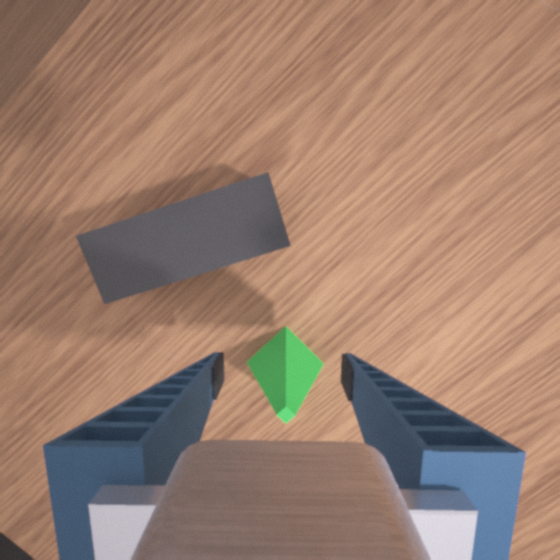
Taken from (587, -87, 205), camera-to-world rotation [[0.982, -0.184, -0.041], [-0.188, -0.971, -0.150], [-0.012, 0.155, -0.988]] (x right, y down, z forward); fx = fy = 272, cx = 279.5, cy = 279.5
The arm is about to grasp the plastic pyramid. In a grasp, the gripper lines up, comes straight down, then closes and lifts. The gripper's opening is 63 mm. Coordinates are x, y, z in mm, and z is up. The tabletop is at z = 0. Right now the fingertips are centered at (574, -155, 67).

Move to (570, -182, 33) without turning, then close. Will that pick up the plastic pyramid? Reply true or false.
true

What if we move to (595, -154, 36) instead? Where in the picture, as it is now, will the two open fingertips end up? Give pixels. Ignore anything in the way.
(265, 336) and (362, 337)

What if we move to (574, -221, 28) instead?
(256, 425) and (343, 426)

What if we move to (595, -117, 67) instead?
(247, 290) and (369, 291)

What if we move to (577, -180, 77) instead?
(235, 418) and (357, 420)
